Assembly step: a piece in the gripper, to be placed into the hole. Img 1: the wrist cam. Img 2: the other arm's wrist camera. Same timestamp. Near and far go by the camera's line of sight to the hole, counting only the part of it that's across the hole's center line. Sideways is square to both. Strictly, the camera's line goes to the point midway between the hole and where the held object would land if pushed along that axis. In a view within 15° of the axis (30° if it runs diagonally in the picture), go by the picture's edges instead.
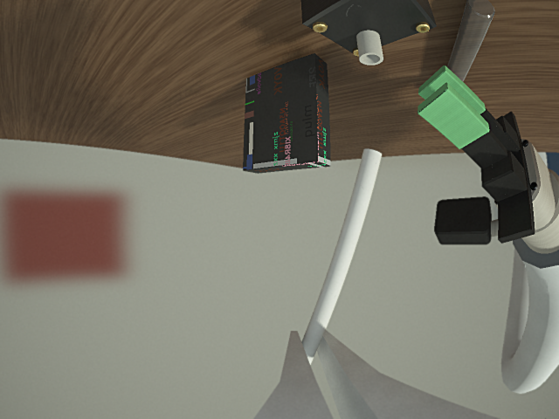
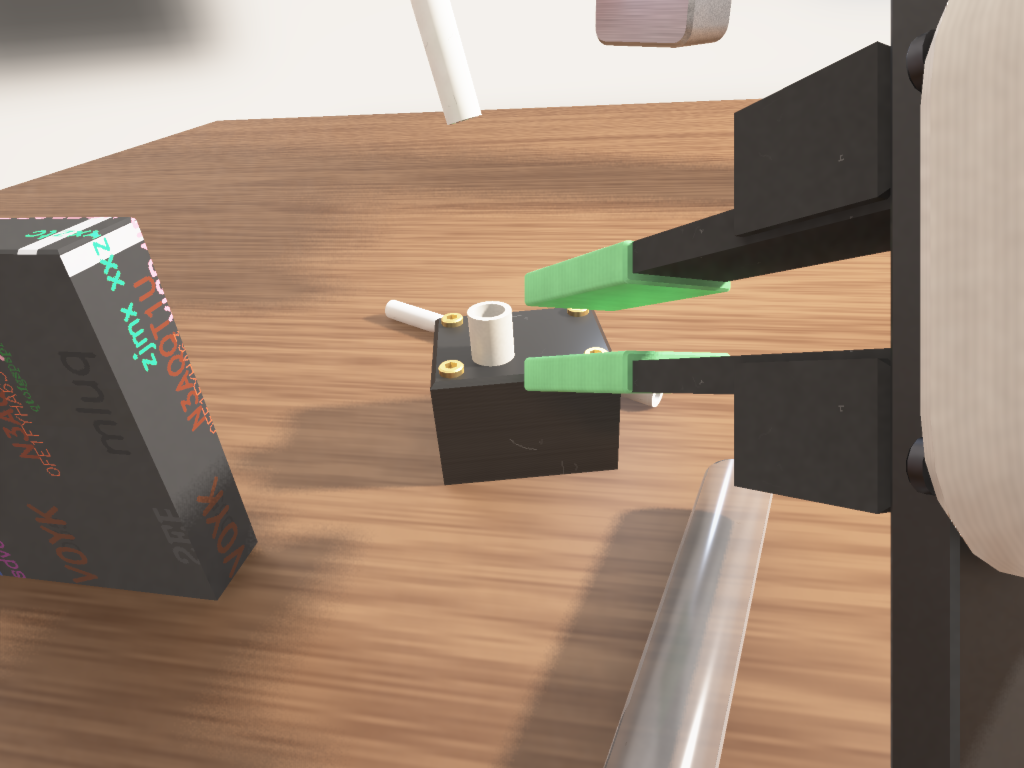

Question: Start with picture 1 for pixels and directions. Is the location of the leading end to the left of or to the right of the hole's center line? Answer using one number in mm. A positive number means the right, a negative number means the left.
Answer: -2.9
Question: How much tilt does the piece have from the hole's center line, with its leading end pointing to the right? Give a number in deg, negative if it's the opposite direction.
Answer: 16
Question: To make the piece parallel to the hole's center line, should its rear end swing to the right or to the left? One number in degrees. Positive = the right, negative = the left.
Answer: 16
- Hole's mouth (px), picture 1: (371, 59)
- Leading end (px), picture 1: (372, 152)
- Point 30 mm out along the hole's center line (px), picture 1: (377, 118)
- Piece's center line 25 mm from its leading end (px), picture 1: (357, 210)
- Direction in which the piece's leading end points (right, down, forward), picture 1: [0.28, -0.96, -0.07]
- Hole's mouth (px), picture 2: (489, 310)
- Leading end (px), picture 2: (464, 120)
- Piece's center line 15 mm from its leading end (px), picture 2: (443, 46)
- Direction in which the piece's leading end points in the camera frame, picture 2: [0.28, 0.89, 0.36]
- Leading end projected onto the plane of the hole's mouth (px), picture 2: (481, 306)
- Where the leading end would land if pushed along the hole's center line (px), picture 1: (364, 58)
